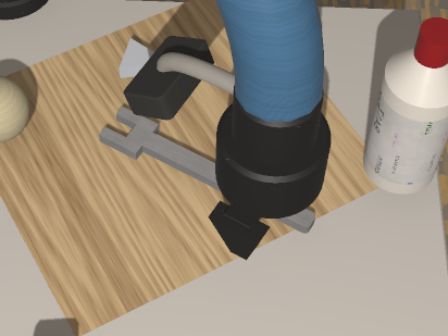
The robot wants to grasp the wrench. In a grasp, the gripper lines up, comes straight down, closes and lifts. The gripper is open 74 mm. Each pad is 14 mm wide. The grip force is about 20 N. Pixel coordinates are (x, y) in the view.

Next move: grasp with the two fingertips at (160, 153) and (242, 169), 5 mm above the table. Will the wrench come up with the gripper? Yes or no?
No
